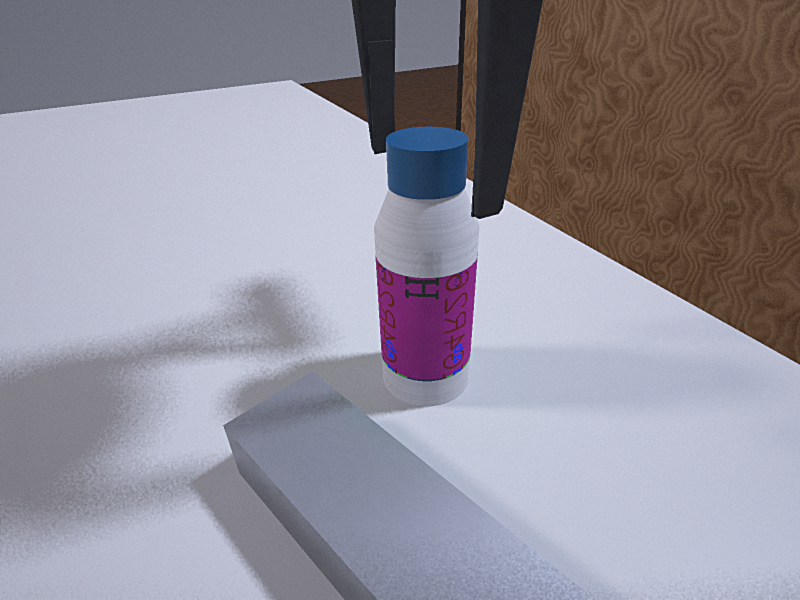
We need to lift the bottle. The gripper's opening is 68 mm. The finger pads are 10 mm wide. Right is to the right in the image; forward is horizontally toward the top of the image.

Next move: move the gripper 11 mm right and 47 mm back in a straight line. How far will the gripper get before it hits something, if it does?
About 21 mm
